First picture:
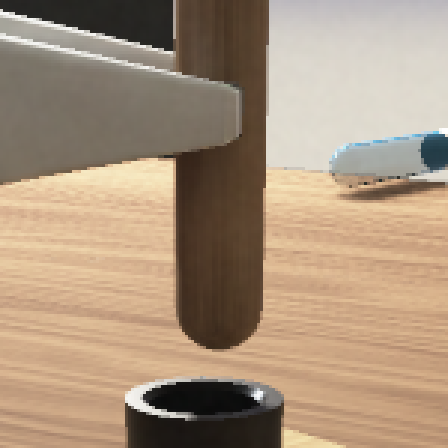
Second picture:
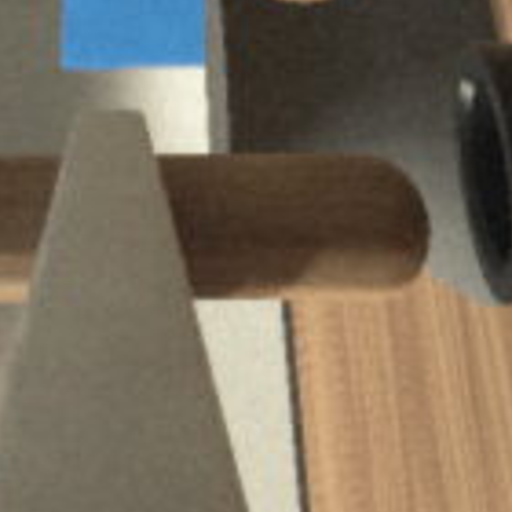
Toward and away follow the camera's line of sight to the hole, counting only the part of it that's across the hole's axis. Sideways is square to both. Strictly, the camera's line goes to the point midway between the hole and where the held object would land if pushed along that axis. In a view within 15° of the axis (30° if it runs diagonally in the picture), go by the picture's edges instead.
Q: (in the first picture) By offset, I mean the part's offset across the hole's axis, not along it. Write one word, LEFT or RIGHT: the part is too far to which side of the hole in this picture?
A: RIGHT
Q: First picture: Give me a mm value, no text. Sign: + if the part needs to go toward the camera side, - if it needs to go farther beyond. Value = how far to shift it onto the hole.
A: 7
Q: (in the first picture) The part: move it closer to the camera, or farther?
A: Closer
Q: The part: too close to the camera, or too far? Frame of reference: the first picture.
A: Too far
